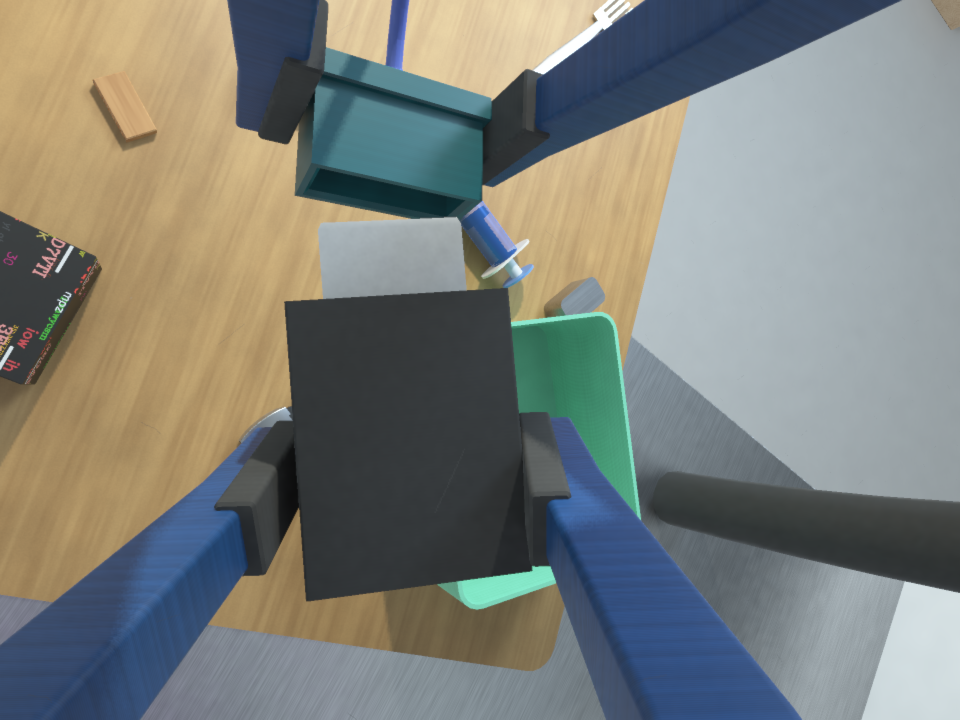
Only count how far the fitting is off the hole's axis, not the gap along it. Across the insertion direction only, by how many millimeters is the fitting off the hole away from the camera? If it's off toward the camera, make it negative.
-4.0 mm

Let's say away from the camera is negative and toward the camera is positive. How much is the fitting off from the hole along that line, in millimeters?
+4.0 mm

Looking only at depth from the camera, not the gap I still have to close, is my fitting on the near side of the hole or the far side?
It's on the near side.

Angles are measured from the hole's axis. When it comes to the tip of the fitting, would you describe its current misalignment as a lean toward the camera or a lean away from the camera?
Toward

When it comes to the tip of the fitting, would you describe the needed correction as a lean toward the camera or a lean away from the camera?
Away

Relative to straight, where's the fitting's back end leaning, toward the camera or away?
It's leaning away from the camera.

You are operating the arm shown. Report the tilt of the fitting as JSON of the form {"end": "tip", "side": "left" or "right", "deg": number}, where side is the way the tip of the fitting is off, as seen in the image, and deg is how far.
{"end": "tip", "side": "left", "deg": 6}

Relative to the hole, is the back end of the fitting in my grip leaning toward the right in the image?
Yes
